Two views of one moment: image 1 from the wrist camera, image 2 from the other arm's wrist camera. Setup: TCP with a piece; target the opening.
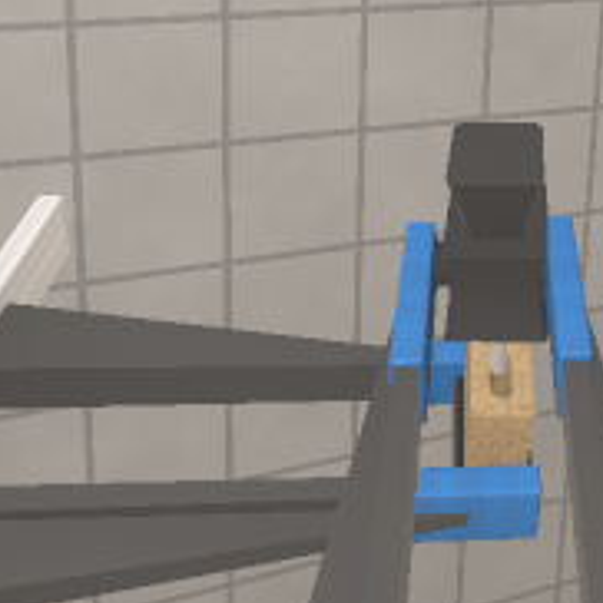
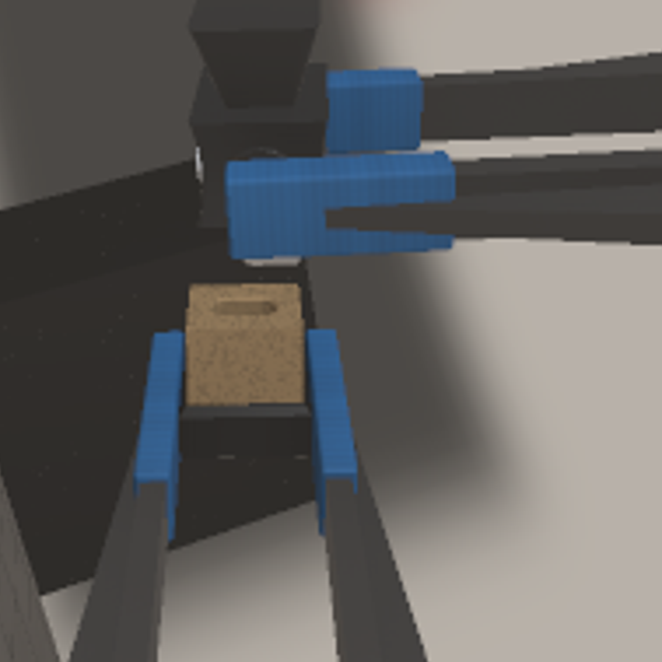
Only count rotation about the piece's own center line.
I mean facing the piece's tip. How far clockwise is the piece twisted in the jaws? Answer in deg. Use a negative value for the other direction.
-3
